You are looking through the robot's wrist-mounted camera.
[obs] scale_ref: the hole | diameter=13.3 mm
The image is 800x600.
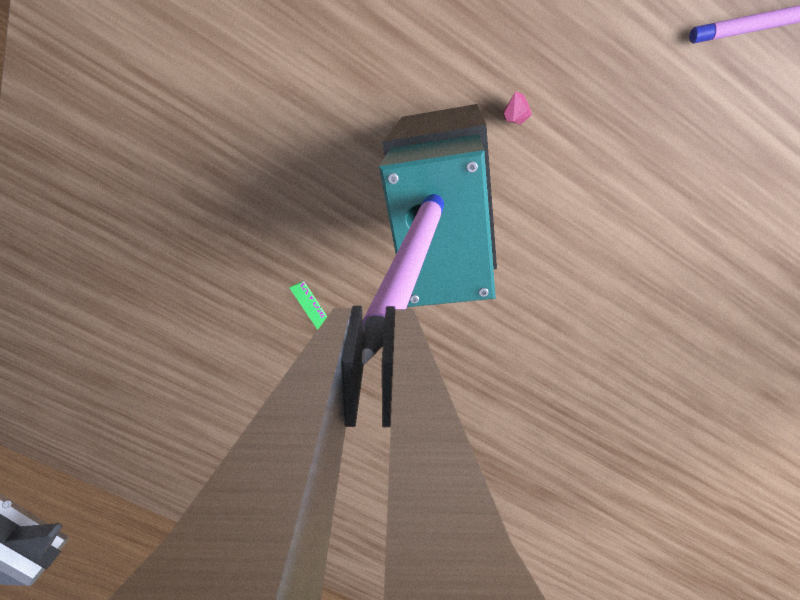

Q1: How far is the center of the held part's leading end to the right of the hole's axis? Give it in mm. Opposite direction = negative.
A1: 4.3
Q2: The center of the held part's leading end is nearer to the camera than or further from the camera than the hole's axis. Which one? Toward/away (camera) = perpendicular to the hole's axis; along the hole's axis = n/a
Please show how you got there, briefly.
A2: Leading end at [433, 203], hole at [421, 219]
Gap along the axis ≈ 1.5 mm
Pushed straight in, it lands at [434, 202]
Its miss has a component of 18.7 px nearer to the camera
Scale that way ≈ 2.23 px/mm
Offset = 18.7 / 2.23 = 8.4 mm
Answer: nearer
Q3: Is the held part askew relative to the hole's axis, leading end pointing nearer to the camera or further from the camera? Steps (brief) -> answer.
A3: Leading end at [433, 203]
50 mm back along its center line: [413, 250]
If it were straight, that would be at [428, 248]
The difference has a component of 4.5 px further from the camera
At about 2.8 px/mm, that's 4.5 / 2.8 = 1.6 mm
Its rear end leans asin(1.6 / 50) = 2° that way, so its leading end points nearer to the camera
Answer: nearer
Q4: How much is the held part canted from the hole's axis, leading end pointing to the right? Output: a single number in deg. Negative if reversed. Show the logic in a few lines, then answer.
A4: Leading end at [433, 203]
50 mm back along its center line: [413, 250]
If it were straight, that would be at [428, 248]
The difference has a component of 14.3 px to the left
At about 3.01 px/mm, that's 14.3 / 3.01 = 4.8 mm
Its rear end leans asin(4.8 / 50) = 6° that way, so its leading end points to the right
Answer: 6
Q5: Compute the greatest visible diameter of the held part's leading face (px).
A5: 16 px
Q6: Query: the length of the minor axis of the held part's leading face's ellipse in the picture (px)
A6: 16 px
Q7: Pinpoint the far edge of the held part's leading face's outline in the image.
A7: [432, 211]
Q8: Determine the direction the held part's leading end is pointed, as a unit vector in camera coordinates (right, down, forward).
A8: [0.20, -0.49, 0.85]
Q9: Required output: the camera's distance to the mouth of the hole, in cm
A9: 20.0 cm
